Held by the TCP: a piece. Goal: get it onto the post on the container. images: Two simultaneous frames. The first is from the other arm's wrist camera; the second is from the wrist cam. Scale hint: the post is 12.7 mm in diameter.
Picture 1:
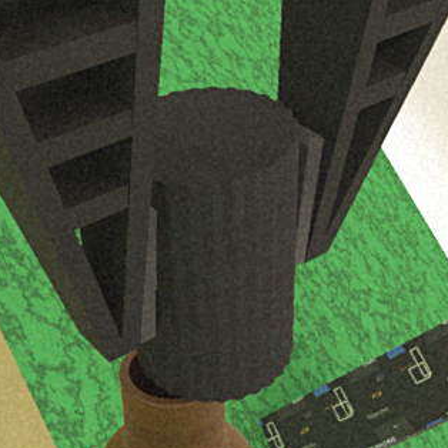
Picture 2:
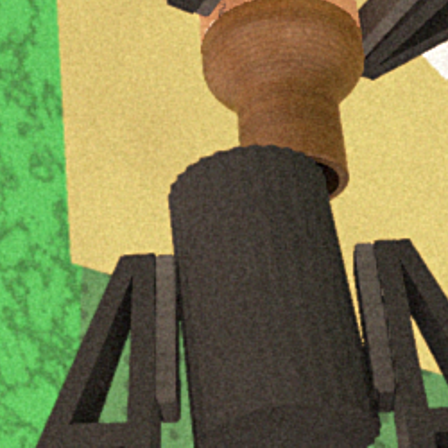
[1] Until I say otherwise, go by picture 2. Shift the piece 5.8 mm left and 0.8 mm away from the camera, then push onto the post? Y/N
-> No. That move goes the wrong way. Swing the piece's rear end 4.7° left and 2.3° away from the camera, pivoting on its leading end. Move the piece 5.8 mm right and 0.8 mm away from the camera. Then slide it straight on.

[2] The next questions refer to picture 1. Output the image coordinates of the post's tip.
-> [171, 368]

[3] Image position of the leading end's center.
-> [213, 344]

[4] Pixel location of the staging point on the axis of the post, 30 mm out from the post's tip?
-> [160, 137]

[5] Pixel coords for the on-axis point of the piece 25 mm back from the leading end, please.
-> [203, 168]

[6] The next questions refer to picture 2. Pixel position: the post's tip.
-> [295, 183]

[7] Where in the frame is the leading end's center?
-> [246, 191]

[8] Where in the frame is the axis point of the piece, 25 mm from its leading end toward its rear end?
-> [281, 400]

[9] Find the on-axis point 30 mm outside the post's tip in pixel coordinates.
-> [323, 446]

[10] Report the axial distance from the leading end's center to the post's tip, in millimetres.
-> 1.0 mm

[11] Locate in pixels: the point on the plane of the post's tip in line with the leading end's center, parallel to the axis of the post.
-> [245, 183]

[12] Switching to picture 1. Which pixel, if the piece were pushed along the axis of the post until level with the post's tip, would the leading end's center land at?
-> [213, 351]
